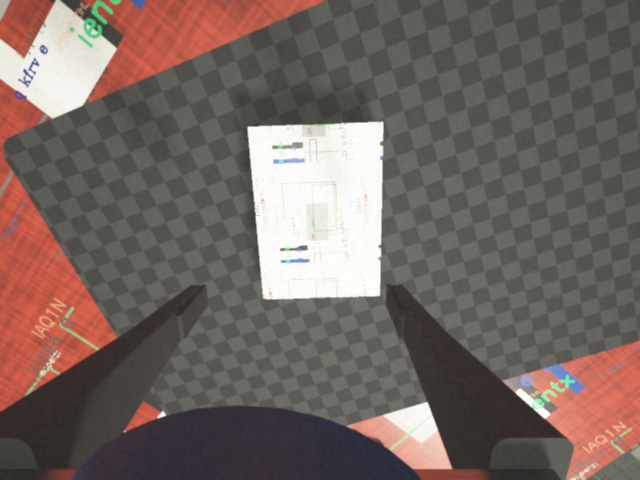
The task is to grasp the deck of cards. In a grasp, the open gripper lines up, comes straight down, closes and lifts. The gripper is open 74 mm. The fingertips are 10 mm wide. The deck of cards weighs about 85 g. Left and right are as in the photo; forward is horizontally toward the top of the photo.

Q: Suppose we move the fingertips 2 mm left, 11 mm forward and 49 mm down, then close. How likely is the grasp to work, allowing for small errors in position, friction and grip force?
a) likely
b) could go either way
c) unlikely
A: c

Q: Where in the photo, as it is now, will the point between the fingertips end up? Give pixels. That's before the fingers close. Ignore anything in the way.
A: (298, 236)
